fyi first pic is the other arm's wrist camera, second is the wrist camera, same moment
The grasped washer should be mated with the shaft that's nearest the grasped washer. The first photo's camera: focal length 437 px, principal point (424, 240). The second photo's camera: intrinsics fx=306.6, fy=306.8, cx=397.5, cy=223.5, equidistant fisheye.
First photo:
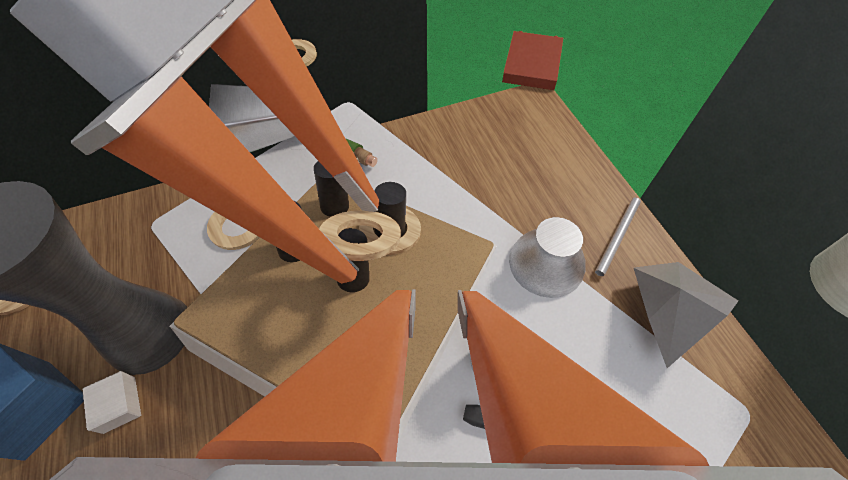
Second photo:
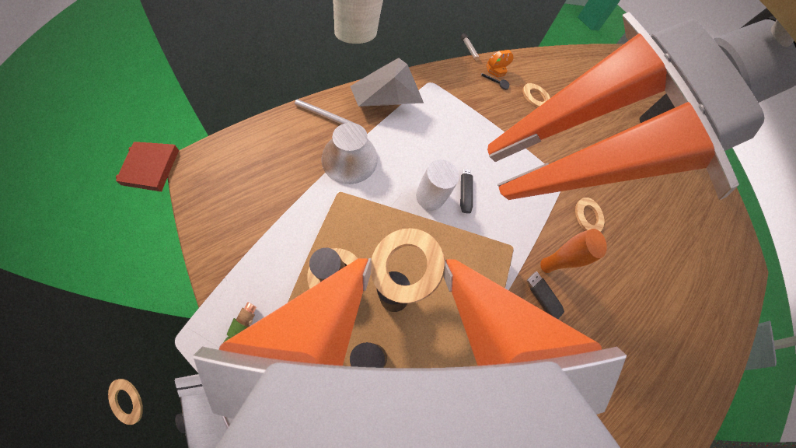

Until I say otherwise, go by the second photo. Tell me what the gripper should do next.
Swing the grasped washer's tail end 16 degrees right and 2 degrees toward the top of the picture, pivoting on its leading end. Move the grasped washer 0.9 cm left and 1.0 cm toward the bottom of the picture. Then slide it straight on.
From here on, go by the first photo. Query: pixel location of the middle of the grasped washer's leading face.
(360, 237)
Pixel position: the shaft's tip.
(349, 241)
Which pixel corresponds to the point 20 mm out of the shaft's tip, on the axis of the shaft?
(346, 219)
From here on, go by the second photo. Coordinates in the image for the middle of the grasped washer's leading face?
(408, 266)
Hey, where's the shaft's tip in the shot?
(393, 287)
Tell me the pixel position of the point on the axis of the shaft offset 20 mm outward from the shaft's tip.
(393, 280)
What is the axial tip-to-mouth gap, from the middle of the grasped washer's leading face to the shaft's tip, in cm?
1.7
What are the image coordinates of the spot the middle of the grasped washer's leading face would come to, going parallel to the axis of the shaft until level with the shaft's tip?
(407, 273)
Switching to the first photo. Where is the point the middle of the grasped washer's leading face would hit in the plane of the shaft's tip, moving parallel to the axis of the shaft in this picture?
(361, 255)
